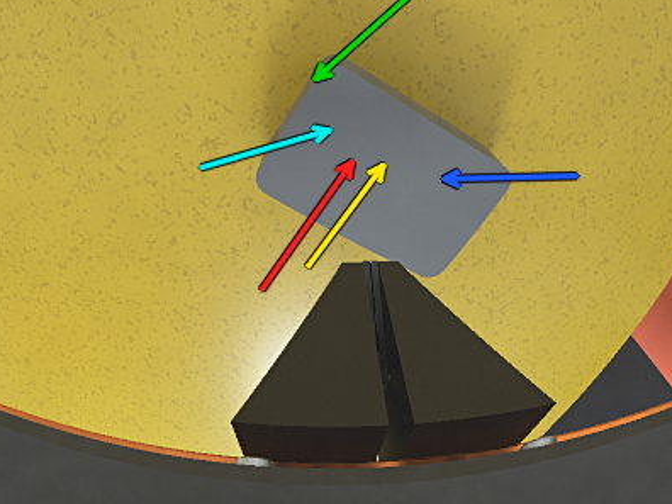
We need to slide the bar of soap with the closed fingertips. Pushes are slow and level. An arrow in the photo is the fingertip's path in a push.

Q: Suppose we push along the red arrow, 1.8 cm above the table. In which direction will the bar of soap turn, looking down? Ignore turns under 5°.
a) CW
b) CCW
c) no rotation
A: a
